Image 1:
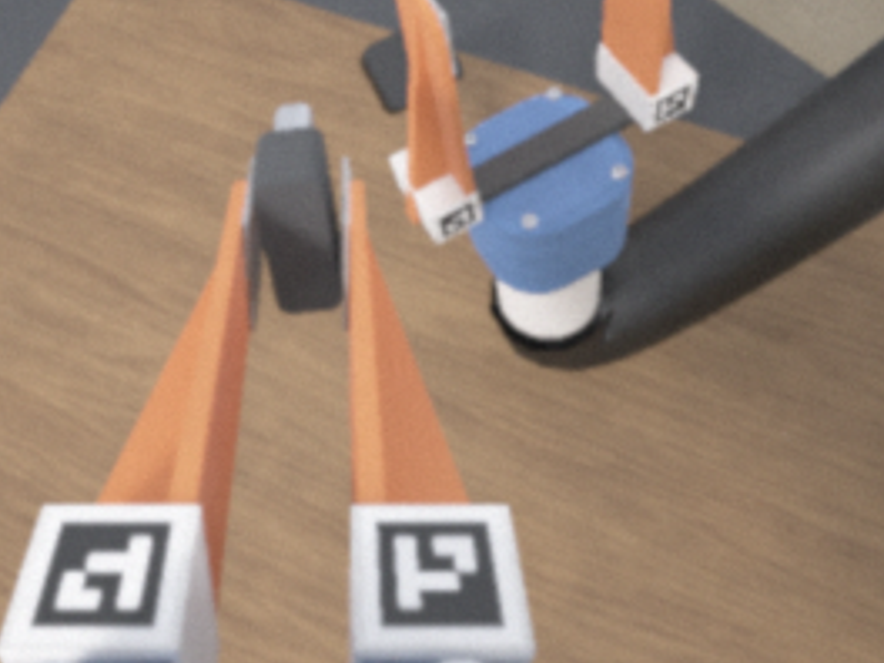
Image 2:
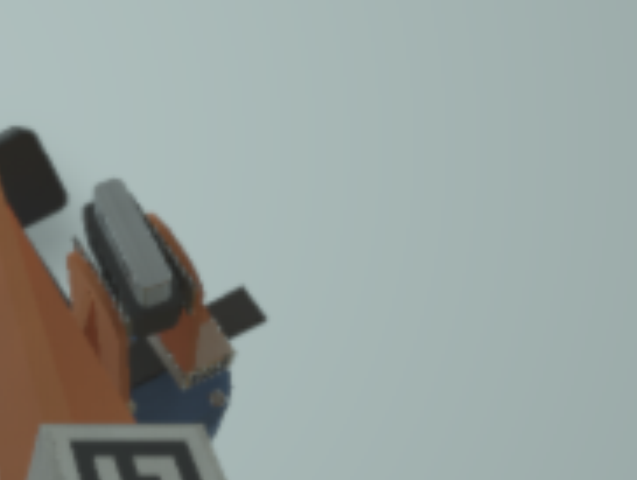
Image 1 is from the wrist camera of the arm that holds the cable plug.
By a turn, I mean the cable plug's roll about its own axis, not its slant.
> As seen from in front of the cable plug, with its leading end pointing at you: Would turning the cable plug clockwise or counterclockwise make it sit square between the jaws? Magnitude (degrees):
counterclockwise, 8°
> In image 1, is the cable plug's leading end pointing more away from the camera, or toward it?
away
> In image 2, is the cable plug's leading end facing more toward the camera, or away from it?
toward
